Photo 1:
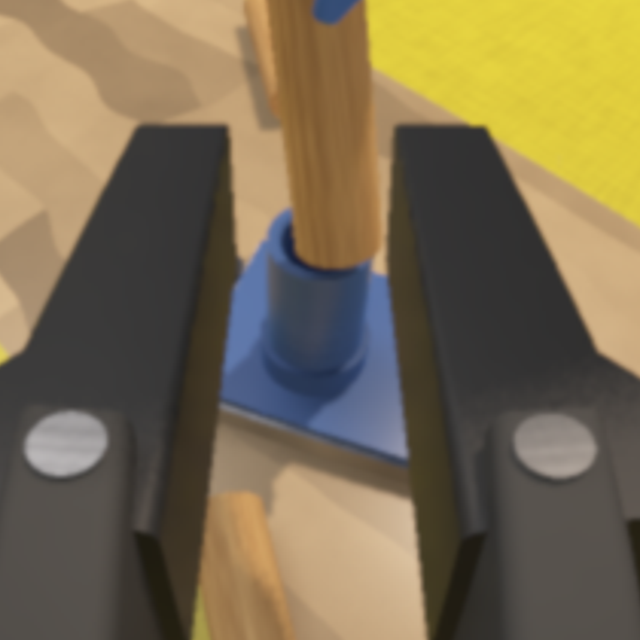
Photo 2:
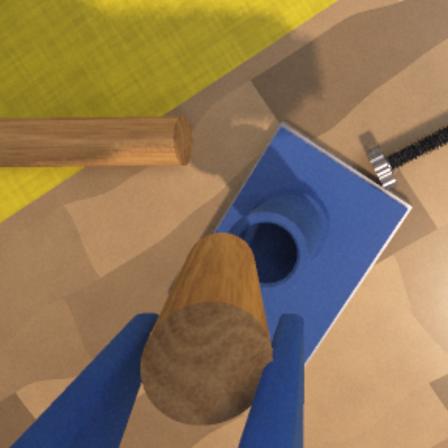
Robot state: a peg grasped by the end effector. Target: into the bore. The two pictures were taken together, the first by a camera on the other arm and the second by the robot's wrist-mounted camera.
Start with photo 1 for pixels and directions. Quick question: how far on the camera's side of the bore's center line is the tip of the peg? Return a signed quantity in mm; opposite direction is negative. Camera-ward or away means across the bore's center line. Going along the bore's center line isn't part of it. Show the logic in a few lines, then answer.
Photo 1: tip at (339, 243), bore at (321, 239)
Photo 2: tip at (220, 265), bore at (265, 253)
Let g be the gap along the axis, d the offset away from photo 1's camera, and s the offset to the right in photo 1
s ≈ 4.5 mm
In photo 1 it looks -0.8 mm out along the axis: 0.69 g + 0.73 d - 0.01 s = -0.8
In photo 2 it looks -7.5 mm across the axis (right is positive): 0.9 d + 0.43 s = -7.5
Solving: g = 10.0 mm, d = -10.5 mm
=> 10.5
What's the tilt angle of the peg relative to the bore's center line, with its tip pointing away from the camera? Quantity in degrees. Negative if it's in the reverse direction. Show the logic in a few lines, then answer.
If it were straight, the peg would be seen about 43° from end-on
It's seen about 58° from end-on
Its rear end leans 58 - 43 = 15° further from the camera, so its tip points nearer to the camera
=> -15
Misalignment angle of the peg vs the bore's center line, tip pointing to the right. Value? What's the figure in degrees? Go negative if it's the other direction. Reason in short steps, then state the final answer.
Tip at (339, 243)
50 mm back along its center line: (319, 37)
If it were straight, that would be at (354, 65)
The difference has a component of 37.2 px to the left
At about 5.05 px/mm, that's 37.2 / 5.05 = 7.4 mm
Its rear end leans asin(7.4 / 50) = 9° that way, so its tip points to the right
=> 9
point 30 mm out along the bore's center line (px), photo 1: (327, 147)
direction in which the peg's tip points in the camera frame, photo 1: [0.10, 0.88, 0.46]
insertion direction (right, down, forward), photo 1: [-0.03, 0.73, 0.68]
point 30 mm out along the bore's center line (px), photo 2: (239, 282)
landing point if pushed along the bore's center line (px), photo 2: (230, 257)
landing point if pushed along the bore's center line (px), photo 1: (336, 271)
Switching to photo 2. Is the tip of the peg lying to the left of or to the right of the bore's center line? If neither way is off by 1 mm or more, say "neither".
left
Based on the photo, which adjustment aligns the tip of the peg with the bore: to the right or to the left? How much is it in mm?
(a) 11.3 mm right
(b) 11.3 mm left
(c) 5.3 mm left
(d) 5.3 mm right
a
